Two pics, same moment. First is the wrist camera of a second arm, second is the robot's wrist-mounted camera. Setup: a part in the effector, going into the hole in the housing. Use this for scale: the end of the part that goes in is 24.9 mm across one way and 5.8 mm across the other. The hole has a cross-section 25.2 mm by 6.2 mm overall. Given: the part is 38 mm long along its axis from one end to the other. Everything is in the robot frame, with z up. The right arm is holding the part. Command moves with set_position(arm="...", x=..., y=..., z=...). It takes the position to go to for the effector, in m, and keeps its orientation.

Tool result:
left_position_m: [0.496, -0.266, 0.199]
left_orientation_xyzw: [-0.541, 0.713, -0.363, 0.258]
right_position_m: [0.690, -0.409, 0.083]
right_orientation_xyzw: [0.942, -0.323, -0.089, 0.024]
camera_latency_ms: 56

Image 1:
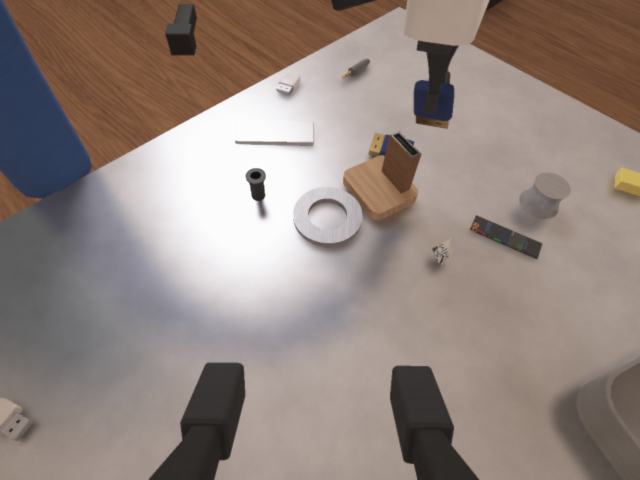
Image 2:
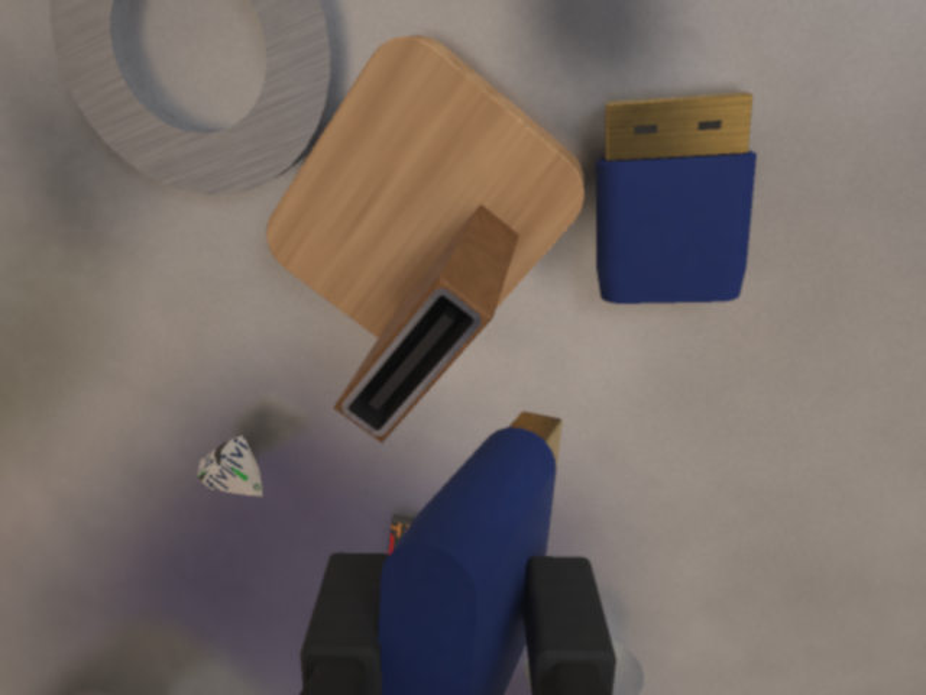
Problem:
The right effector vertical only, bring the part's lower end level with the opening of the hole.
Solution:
set_position(arm="right", x=0.690, y=-0.409, z=0.073)
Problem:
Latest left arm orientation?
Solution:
[-0.541, 0.713, -0.363, 0.258]
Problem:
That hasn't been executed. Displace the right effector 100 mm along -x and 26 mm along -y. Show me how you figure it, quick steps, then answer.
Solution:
Now at [0.690, -0.409, 0.083]
Move by [-0.100, -0.026, 0.000]
x: 0.690 - 0.100 = 0.590
y: -0.409 - 0.026 = -0.435
z: 0.083 + 0.000 = 0.083
Answer: set_position(arm="right", x=0.590, y=-0.435, z=0.083)
